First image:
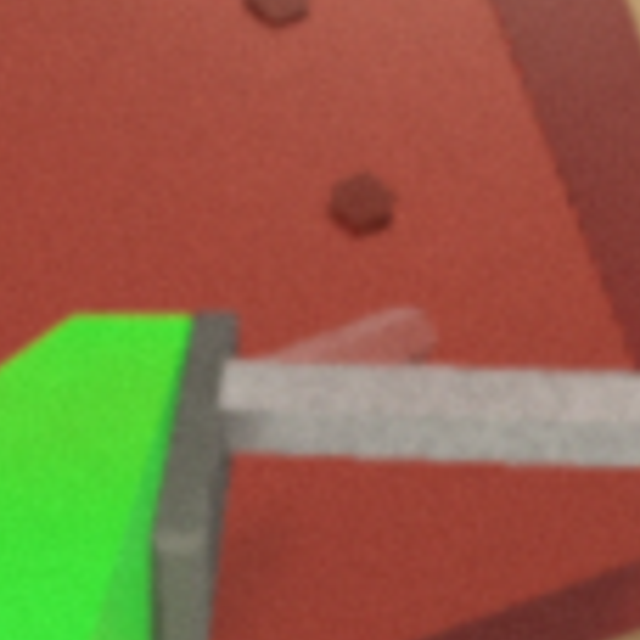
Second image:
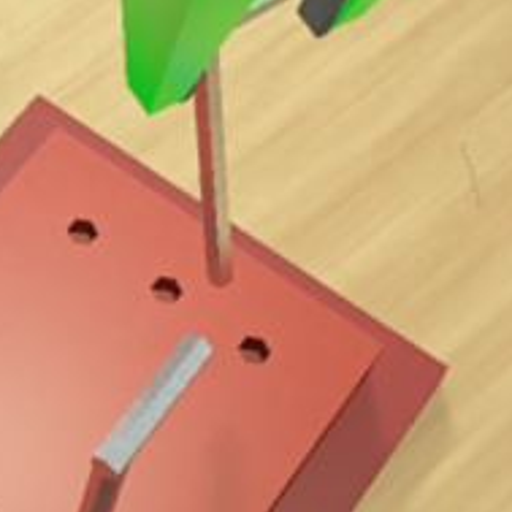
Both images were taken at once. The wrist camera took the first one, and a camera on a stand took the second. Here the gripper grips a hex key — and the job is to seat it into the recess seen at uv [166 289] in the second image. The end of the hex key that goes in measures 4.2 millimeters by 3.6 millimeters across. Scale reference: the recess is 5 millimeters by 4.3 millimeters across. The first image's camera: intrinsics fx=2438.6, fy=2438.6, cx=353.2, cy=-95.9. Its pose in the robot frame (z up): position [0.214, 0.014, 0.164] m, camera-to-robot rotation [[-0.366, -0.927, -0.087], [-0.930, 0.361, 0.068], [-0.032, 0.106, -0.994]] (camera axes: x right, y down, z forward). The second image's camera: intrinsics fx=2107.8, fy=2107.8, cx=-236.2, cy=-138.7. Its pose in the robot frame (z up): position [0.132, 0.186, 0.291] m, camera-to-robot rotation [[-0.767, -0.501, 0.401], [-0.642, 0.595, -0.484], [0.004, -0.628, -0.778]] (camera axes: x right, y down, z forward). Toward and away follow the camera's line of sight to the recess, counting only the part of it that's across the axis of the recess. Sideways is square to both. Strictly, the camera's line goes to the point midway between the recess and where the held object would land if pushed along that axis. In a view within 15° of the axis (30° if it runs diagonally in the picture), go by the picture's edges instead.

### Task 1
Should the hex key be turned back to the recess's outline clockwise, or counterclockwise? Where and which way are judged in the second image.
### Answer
counterclockwise
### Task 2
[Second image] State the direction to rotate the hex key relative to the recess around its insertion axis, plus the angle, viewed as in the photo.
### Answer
counterclockwise, 21.8°
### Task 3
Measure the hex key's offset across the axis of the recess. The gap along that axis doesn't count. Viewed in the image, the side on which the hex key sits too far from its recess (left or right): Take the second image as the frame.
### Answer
Right
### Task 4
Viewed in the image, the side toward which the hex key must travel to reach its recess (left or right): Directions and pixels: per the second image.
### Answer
Left
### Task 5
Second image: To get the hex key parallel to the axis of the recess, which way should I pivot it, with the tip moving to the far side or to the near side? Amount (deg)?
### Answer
far side, 3.9°
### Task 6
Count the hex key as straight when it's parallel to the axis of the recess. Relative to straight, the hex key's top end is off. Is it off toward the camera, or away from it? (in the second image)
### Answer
away
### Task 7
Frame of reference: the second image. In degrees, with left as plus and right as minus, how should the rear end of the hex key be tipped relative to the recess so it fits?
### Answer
-13.6°
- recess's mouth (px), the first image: (361, 205)
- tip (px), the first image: (406, 338)
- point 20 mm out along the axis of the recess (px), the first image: (352, 282)
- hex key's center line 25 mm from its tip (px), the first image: (359, 363)
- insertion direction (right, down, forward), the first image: [0.03, -0.11, 0.99]
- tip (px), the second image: (220, 277)
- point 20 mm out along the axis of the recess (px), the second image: (188, 224)
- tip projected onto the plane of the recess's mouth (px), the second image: (207, 312)
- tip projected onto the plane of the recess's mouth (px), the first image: (408, 292)
